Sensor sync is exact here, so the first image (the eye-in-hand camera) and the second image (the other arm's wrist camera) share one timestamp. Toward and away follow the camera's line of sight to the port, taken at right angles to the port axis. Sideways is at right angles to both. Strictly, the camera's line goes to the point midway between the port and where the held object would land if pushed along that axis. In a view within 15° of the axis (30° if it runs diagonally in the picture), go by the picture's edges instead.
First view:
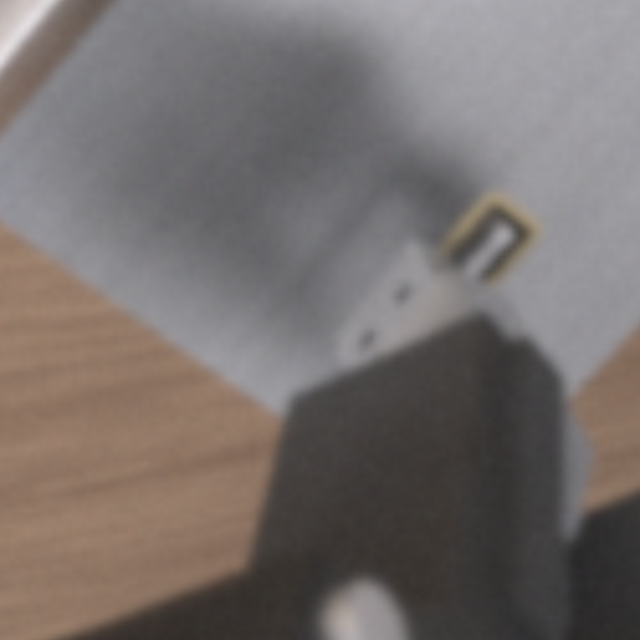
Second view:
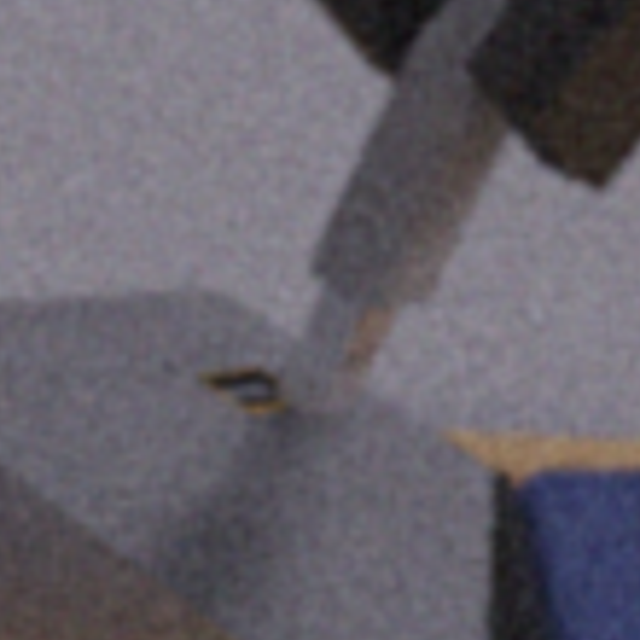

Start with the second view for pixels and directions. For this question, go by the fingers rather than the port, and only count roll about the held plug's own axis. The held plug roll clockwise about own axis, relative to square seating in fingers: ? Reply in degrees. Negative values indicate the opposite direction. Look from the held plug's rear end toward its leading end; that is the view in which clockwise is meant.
-19

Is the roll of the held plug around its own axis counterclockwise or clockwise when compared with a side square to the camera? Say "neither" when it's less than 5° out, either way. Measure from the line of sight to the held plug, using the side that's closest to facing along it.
Clockwise

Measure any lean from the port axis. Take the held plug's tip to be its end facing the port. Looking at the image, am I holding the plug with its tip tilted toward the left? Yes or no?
No

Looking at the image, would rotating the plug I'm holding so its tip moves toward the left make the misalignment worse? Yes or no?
No

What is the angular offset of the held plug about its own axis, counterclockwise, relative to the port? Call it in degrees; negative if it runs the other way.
5

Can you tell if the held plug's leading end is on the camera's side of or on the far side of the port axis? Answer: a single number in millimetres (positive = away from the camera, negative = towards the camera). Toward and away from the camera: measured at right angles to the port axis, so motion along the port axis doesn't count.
5

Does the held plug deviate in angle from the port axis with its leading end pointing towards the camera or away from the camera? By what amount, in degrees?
Towards, 1°

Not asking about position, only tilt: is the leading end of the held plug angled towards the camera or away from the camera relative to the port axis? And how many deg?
Towards, 1°
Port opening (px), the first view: (467, 266)
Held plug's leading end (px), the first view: (393, 299)
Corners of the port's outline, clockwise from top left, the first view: (494, 200), (534, 230), (442, 331), (401, 302)
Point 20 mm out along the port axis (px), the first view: (519, 369)
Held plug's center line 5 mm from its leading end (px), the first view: (404, 325)
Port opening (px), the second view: (254, 389)
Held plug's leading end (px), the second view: (312, 400)
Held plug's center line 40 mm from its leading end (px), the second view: (501, 11)
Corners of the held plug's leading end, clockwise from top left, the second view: (269, 395), (313, 381), (353, 404), (312, 420)
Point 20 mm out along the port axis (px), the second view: (355, 195)
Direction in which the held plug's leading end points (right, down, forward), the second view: [-0.43, 0.90, 0.09]
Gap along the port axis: 0 mm
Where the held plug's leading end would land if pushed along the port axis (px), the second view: (311, 403)
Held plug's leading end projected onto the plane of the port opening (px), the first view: (393, 298)
